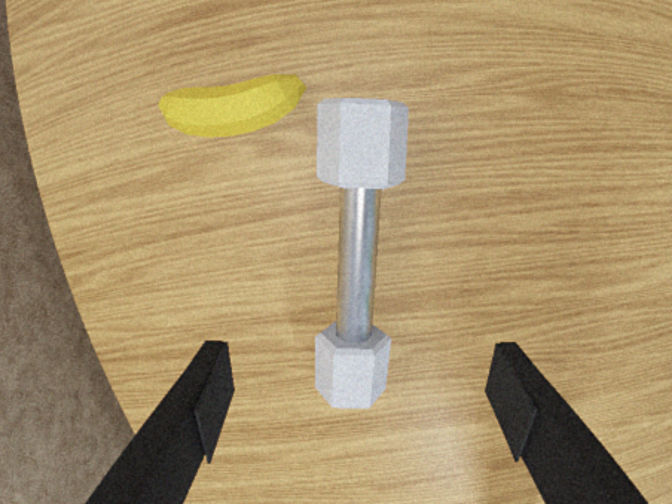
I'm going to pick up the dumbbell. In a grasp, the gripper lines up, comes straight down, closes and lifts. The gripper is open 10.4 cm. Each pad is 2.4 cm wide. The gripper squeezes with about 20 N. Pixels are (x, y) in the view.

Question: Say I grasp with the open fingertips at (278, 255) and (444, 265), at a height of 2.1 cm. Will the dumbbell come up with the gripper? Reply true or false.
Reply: true
